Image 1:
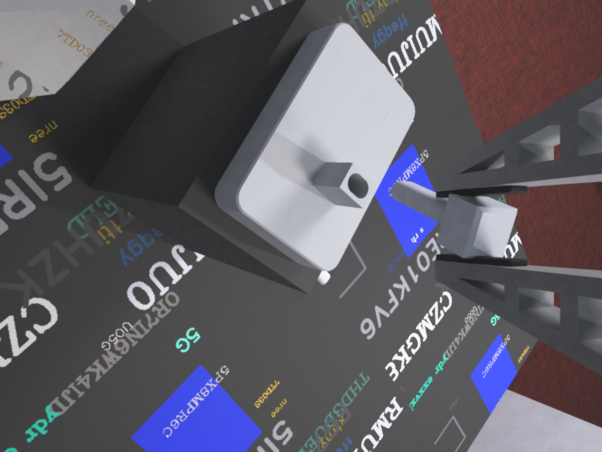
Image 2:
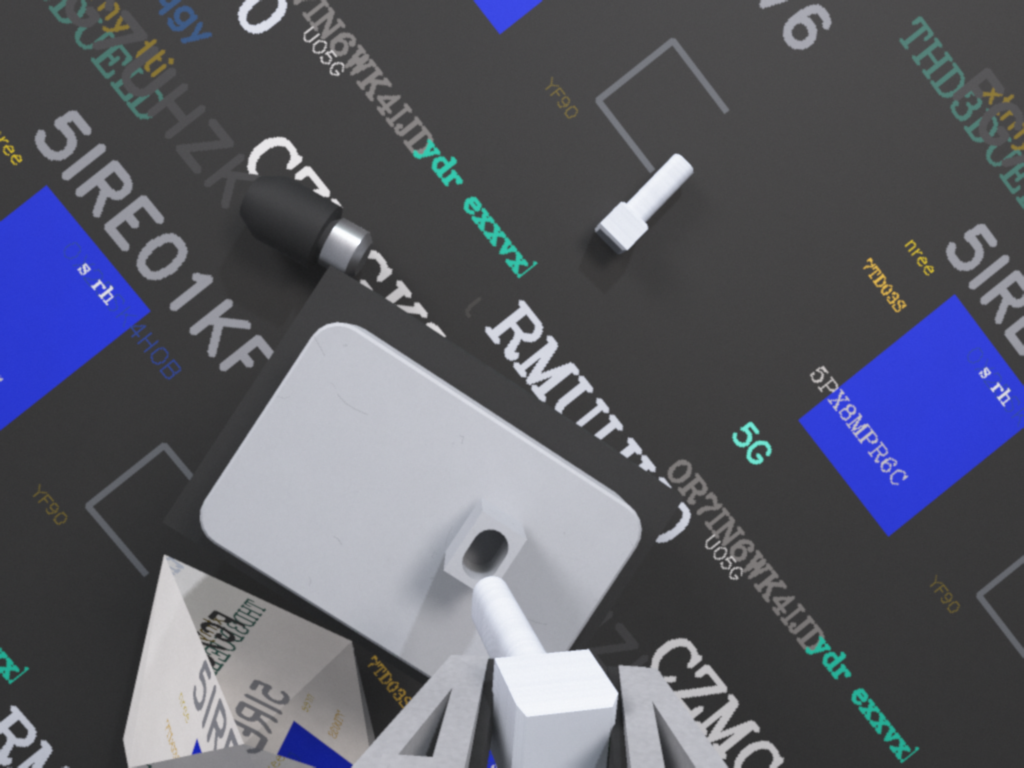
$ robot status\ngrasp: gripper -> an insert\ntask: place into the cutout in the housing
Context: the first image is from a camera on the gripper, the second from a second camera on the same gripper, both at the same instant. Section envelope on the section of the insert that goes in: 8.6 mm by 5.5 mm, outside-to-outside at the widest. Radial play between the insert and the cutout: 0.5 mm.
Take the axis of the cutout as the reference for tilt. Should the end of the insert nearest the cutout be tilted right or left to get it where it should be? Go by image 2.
right

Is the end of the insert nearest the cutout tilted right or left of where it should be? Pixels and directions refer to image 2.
left
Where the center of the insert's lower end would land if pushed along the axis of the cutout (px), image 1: [353, 186]

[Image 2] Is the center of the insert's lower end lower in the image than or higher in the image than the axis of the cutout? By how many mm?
Lower, 2 mm

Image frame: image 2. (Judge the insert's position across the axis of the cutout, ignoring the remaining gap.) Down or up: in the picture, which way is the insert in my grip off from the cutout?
down
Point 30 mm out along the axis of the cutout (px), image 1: [433, 191]
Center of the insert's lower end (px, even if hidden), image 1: [402, 190]

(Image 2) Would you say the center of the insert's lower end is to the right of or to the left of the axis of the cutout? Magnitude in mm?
0 mm
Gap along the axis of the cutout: 21 mm
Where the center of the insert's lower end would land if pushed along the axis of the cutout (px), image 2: [486, 566]
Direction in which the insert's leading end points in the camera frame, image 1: [-0.40, -0.34, 0.85]
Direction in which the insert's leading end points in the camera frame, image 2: [-0.27, -0.24, 0.93]
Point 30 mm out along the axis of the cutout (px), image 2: [489, 606]
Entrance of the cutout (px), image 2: [485, 554]

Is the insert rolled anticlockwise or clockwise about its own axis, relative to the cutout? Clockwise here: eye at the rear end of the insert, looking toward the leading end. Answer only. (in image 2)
Anticlockwise

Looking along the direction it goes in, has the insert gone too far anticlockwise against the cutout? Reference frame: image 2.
Yes
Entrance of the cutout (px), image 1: [358, 186]
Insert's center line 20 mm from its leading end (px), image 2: [526, 673]
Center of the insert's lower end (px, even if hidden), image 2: [488, 601]
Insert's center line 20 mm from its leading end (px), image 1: [447, 212]

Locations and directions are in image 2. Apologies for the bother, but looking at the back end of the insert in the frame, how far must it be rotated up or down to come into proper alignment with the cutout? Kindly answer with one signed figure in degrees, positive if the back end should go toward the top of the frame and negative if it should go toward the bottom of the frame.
+11°

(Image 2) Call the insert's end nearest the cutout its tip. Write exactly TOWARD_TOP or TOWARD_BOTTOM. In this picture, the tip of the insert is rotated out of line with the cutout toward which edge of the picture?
TOWARD_TOP

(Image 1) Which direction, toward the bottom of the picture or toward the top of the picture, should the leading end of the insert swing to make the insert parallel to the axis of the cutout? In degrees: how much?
Down, 13 deg

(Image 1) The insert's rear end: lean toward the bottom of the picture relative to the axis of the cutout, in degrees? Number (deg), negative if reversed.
13
